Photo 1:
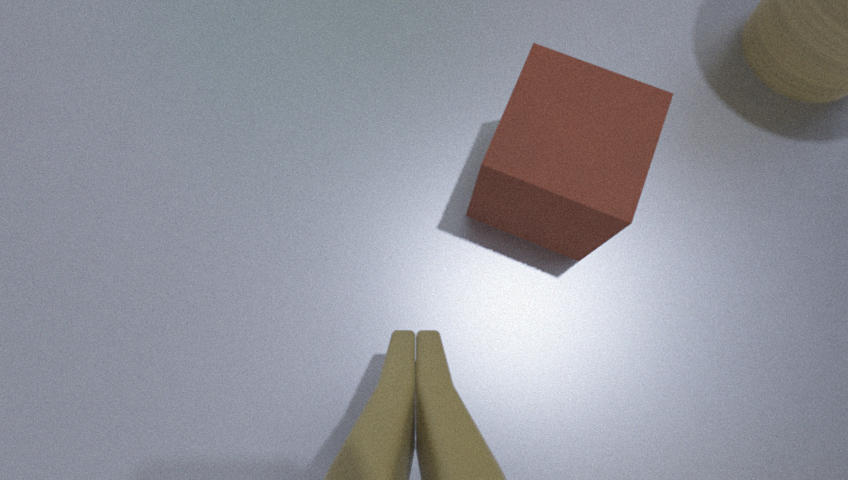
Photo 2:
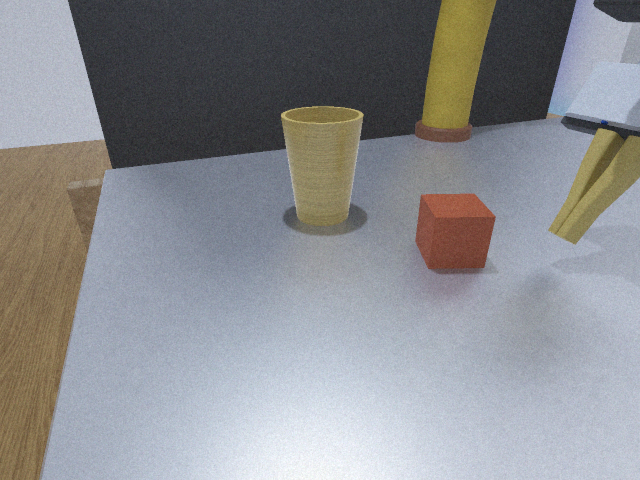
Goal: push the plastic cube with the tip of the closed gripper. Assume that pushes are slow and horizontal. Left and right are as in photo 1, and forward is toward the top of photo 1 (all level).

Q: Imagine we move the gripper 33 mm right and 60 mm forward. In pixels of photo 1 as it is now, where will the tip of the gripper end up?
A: [517, 177]

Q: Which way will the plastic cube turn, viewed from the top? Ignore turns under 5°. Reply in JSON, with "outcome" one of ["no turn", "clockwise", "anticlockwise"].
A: {"outcome": "clockwise"}

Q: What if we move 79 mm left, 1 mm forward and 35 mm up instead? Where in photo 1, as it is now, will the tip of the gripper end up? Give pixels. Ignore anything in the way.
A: [63, 353]

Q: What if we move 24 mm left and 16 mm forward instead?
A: [338, 309]

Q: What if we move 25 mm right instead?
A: [500, 363]

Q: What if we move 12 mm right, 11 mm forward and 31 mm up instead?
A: [466, 311]

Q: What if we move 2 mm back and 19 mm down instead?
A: [415, 371]

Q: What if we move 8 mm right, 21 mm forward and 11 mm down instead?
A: [439, 300]

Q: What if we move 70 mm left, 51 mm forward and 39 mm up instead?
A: [129, 142]
